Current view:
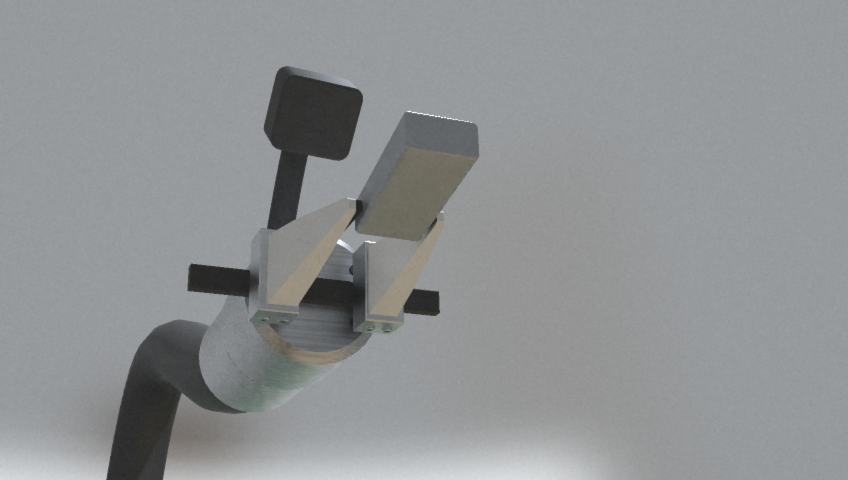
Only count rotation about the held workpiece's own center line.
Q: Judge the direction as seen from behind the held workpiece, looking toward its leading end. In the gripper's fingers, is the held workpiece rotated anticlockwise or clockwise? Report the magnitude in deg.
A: Anticlockwise, 2.5°
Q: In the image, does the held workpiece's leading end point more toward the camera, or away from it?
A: Toward
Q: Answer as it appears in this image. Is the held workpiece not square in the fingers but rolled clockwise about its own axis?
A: Yes
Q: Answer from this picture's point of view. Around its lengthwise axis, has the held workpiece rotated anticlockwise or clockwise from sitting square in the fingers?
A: Clockwise
